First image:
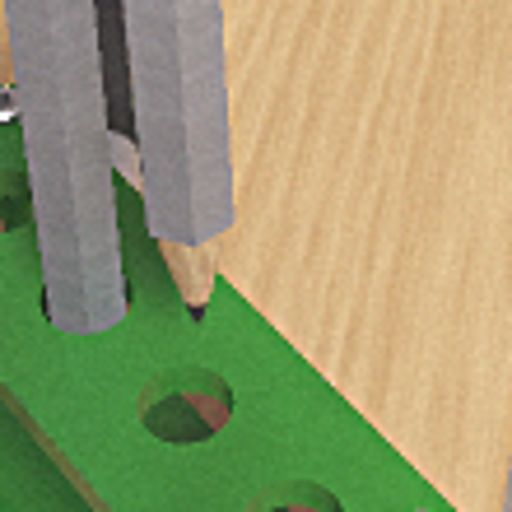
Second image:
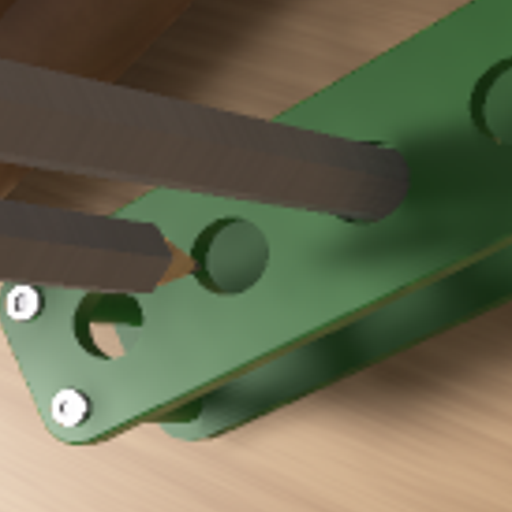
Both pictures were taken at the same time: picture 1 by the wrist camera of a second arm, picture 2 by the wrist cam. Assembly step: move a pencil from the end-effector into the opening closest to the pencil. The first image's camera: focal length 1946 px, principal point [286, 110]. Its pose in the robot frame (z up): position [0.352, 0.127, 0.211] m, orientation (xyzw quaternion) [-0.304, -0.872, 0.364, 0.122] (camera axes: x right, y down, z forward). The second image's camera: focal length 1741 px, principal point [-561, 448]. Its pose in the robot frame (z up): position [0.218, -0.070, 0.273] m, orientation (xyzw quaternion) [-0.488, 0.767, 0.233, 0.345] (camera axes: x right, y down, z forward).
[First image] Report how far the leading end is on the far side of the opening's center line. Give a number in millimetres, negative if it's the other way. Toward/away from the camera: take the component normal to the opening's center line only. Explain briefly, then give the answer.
The first image: leading end at [198, 320], opening at [185, 404]
The second image: leading end at [197, 267], opening at [228, 256]
Let g be the gap along the axis, d the offset away from the first image's camera, and s the offset to the right in the first image
s ≈ 2.0 mm
In the first image it looks 8.5 mm out along the axis: 0.6 g + 0.8 d - 0.01 s = 8.5
In the second image it looks 3.5 mm out along the axis: 0.43 g - 0.9 d - 0.04 s = 3.5
Solving: g = 11.9 mm, d = 1.7 mm
So: +1.7
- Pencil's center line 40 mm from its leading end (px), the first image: [174, 36]
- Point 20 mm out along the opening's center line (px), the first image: [176, 285]
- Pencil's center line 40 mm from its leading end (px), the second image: [36, 246]
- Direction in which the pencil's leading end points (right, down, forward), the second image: [0.75, -0.01, 0.67]
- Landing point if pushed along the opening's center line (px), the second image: [239, 271]
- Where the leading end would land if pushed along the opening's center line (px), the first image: [202, 389]

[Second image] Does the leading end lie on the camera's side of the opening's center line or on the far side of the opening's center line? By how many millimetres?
Camera's side, 1.8 mm

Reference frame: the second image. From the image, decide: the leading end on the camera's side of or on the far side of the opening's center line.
Camera's side

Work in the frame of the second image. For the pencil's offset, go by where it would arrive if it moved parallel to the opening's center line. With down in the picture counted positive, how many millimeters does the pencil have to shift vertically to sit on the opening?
-1.9 mm
